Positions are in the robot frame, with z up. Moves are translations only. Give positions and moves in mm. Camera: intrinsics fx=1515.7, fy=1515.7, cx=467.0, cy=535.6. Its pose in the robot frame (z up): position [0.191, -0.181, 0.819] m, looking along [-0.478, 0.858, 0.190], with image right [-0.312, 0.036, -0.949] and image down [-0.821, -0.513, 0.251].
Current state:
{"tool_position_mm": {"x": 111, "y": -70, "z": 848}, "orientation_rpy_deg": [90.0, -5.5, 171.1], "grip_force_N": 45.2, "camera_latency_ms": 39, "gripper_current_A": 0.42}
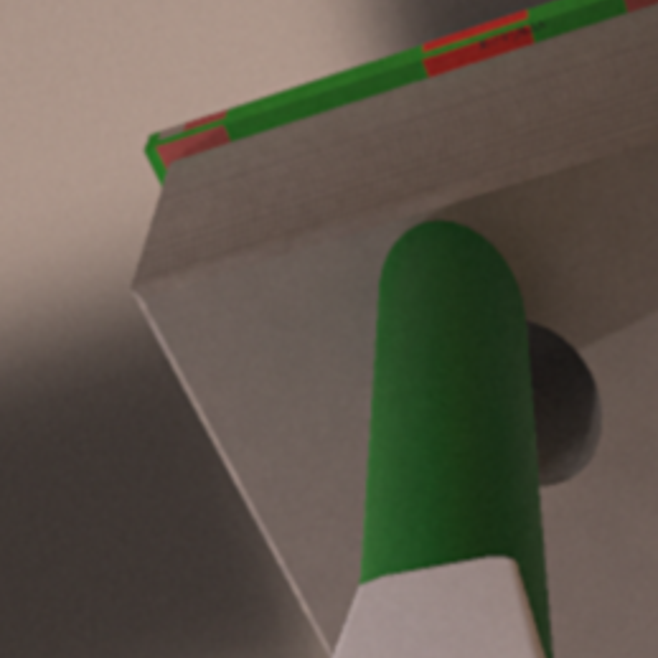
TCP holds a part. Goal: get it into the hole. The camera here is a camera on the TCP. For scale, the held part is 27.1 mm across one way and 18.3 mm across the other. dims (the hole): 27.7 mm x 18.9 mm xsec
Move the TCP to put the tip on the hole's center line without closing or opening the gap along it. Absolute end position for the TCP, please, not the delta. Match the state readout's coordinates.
{"x": 94, "y": -67, "z": 843}
